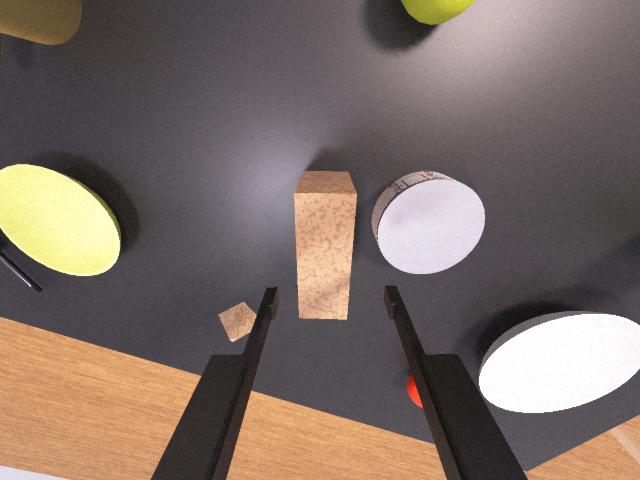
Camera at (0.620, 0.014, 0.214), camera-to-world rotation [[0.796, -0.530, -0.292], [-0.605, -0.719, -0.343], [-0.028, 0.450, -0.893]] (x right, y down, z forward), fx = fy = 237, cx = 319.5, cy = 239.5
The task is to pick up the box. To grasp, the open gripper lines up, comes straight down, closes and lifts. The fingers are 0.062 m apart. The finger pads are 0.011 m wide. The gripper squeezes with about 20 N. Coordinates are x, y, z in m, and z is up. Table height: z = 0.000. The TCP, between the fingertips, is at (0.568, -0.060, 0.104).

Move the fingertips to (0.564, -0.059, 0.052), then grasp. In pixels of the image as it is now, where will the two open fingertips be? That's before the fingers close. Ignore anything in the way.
(285, 252) and (364, 250)

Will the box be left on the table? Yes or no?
No
